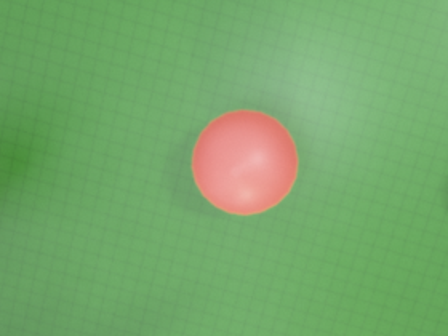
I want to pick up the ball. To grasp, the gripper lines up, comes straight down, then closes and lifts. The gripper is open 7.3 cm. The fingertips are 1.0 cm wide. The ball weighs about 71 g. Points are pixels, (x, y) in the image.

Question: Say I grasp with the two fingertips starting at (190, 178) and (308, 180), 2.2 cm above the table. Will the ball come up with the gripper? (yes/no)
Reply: yes
